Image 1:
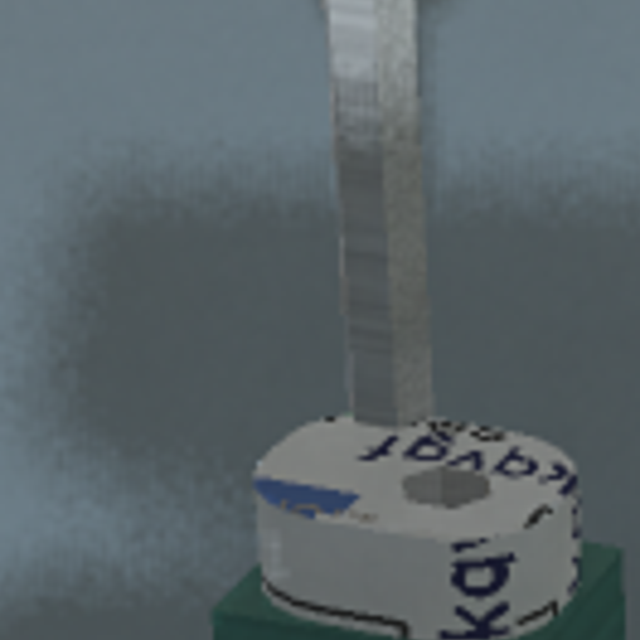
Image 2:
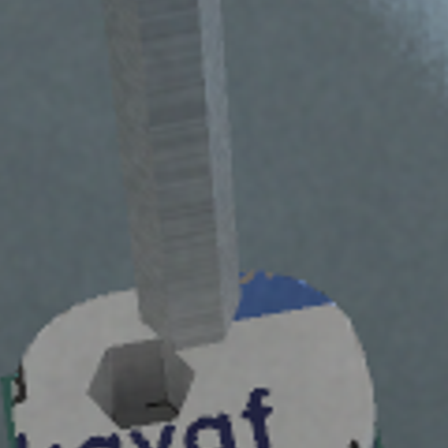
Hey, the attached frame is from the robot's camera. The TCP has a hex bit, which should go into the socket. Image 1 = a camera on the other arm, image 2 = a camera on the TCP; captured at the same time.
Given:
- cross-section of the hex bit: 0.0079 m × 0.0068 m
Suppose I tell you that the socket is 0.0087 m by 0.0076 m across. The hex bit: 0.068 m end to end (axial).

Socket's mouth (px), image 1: x=446, y=487
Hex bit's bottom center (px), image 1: x=391, y=413
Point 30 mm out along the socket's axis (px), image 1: x=431, y=162
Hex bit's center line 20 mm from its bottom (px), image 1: x=379, y=196
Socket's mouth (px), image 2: x=141, y=383
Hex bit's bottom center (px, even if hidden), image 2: x=190, y=312
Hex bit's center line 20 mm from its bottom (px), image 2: x=175, y=146
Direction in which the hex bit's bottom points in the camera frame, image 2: [0.06, 0.76, 0.65]
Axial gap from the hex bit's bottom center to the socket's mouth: 6.7 mm
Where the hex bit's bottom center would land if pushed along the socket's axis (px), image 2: x=195, y=362
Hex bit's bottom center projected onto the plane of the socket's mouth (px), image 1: x=395, y=483

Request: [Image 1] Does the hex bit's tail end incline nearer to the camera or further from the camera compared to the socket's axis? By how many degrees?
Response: 0 degrees

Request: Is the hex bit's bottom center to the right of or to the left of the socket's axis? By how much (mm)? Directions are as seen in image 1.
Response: 4.4 mm left

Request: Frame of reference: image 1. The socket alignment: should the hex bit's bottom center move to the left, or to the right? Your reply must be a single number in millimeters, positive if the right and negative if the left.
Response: 4.4
